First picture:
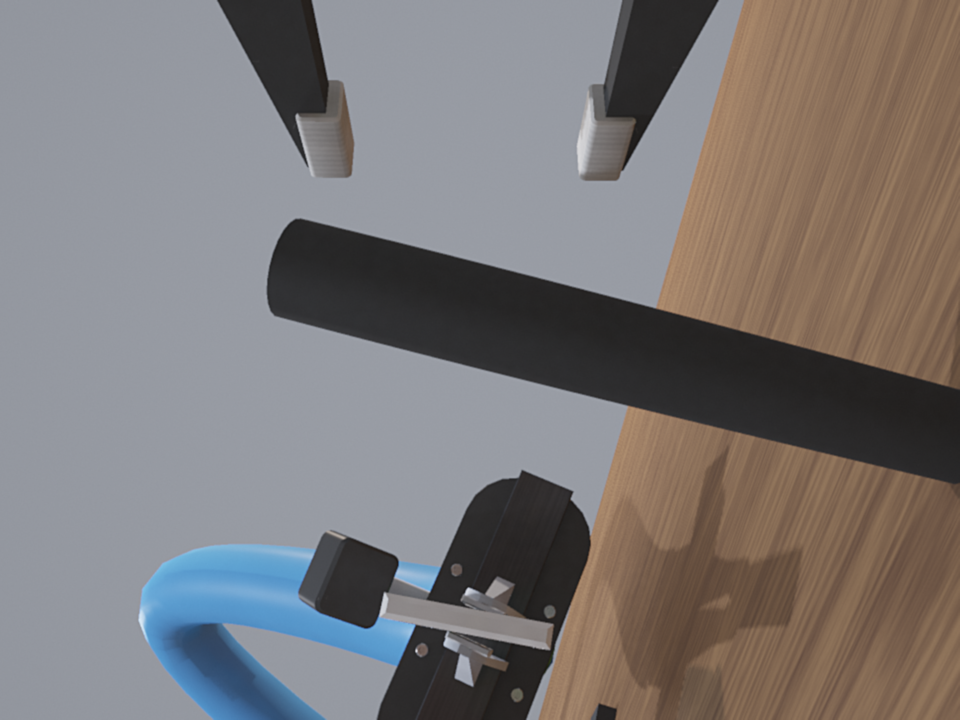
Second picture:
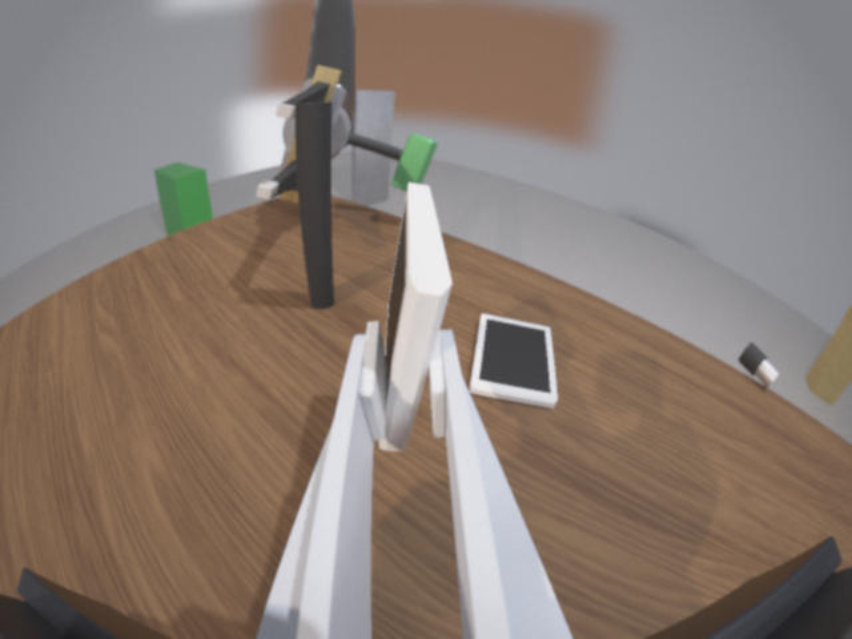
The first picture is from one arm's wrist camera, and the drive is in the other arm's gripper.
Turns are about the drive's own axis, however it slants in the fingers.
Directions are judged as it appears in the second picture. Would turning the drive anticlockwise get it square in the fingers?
Yes
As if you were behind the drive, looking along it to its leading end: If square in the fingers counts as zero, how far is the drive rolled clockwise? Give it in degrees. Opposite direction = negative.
13
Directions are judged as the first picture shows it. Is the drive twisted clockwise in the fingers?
No
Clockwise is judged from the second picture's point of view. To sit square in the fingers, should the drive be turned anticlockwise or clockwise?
Anticlockwise
